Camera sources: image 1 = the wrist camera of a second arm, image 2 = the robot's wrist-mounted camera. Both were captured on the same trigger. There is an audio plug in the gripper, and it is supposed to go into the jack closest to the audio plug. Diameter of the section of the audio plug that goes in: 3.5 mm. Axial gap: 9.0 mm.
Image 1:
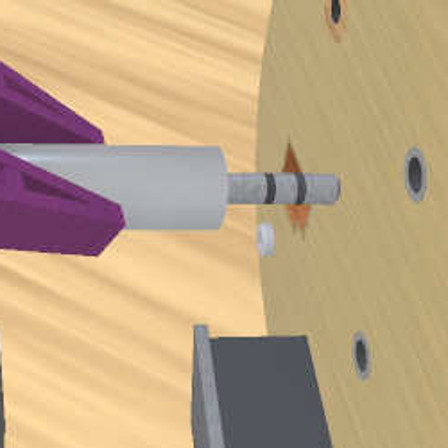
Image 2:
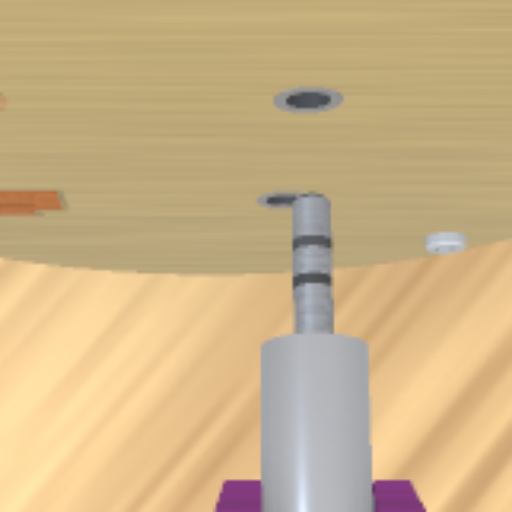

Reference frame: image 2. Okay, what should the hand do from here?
Tilt the audio plug's back end 5° farther from the camera, pivoting on its tip. Move the audio plug 1.3 mm closer to the camera. Then guide it straight in.
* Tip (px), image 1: [336, 189]
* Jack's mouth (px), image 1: [415, 174]
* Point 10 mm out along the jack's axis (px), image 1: [329, 180]
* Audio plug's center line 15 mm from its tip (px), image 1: [207, 188]
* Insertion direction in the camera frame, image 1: [0.99, -0.06, 0.11]
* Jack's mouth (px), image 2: [308, 100]
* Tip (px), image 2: [311, 197]
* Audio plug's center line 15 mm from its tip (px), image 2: [314, 358]
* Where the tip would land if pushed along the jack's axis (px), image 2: [309, 105]
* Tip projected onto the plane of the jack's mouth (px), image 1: [413, 184]

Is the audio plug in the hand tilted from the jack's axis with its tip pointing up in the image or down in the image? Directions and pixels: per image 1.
Down

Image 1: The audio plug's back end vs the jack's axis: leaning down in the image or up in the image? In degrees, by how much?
4° up
